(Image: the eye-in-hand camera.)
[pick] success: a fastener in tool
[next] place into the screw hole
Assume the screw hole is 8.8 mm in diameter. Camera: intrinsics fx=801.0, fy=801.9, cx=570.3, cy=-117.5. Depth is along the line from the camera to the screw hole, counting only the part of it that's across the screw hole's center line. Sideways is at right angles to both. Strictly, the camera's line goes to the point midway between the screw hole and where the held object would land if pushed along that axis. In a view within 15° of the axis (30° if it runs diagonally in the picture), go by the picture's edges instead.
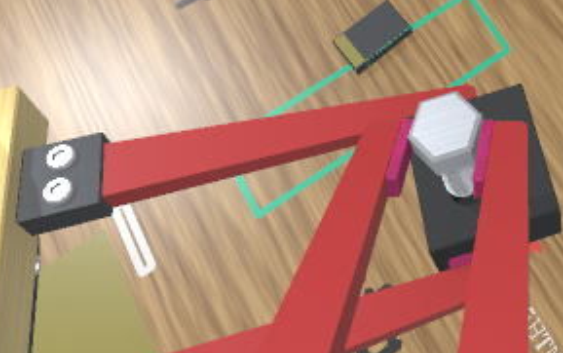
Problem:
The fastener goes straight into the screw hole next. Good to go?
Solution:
No. Shift the fastener 0.5 mm right and 1.2 mm farther from the camera. Then slide it straight in.
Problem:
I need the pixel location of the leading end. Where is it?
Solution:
[463, 179]
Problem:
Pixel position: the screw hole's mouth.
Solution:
[467, 185]
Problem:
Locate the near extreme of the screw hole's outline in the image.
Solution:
[473, 204]
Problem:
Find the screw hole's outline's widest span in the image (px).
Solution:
40 px
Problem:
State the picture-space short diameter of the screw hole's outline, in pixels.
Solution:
37 px
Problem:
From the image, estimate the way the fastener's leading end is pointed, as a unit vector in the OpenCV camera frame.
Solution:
[0.01, 0.63, 0.78]
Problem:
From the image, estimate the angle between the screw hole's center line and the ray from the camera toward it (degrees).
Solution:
20 deg
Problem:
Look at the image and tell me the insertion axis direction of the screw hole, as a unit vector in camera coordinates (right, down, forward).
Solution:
[0.01, 0.63, 0.78]
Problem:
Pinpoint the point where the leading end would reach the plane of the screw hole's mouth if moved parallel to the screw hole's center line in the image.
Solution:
[467, 191]
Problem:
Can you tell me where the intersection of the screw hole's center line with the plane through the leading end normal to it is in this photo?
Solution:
[463, 173]
